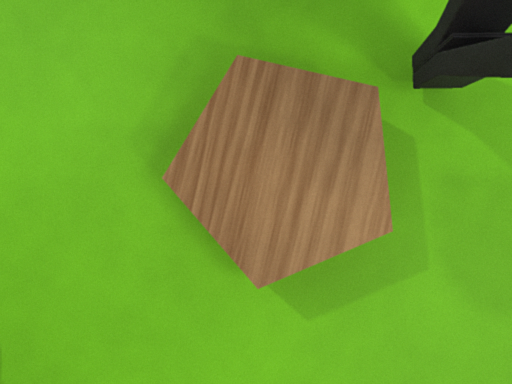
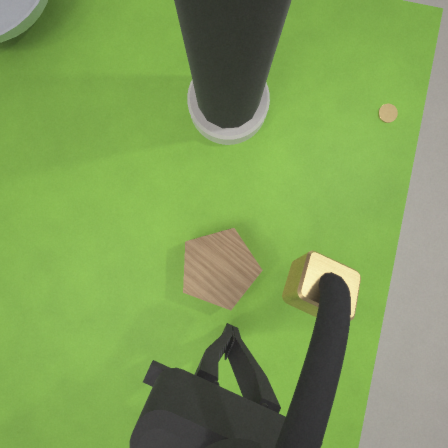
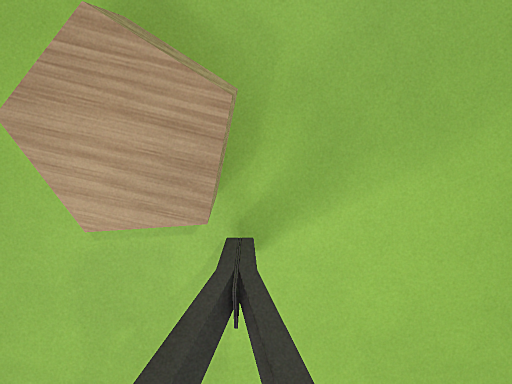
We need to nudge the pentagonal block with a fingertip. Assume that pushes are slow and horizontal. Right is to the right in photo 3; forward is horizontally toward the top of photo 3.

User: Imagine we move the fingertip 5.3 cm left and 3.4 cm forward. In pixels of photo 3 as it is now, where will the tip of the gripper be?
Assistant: (129, 195)

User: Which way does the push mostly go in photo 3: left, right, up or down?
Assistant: left

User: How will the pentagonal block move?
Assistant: It slides, and turns clockwise by about 15° (seen from above).
